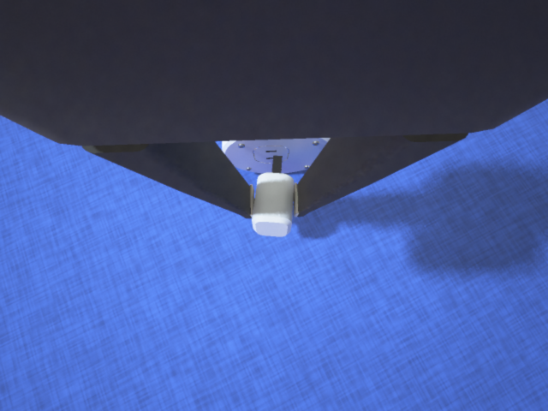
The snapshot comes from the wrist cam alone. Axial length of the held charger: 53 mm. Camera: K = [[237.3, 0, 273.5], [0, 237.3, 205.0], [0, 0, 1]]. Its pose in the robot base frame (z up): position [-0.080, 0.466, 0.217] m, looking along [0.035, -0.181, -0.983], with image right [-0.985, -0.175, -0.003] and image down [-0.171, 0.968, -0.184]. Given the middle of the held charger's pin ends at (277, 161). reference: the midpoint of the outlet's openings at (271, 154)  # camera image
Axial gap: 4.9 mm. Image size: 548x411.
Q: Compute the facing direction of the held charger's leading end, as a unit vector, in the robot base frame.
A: [0.09, -0.95, -0.31]
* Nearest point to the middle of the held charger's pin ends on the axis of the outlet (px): (271, 161)
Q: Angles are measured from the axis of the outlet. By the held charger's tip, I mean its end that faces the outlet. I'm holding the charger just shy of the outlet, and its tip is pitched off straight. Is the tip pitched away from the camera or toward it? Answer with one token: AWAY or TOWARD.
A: AWAY
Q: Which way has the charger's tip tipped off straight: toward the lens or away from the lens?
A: Away from the lens, by 18°.
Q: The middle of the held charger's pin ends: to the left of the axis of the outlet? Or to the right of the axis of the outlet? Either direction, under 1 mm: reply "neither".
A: Right
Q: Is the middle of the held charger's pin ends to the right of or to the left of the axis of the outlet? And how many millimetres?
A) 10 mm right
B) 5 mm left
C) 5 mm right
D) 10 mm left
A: C
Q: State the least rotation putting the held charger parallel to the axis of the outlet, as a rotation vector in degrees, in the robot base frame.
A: [-17, -4, 7]
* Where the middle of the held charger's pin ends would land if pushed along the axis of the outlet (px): (277, 155)
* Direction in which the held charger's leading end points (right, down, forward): [0.08, -0.88, 0.48]
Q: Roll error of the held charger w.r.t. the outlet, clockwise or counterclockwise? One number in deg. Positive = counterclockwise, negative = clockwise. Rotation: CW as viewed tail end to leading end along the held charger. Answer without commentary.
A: 0
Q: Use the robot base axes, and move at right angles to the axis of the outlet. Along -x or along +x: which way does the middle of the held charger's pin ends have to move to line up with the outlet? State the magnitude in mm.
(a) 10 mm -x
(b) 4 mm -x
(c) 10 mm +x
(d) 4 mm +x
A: d
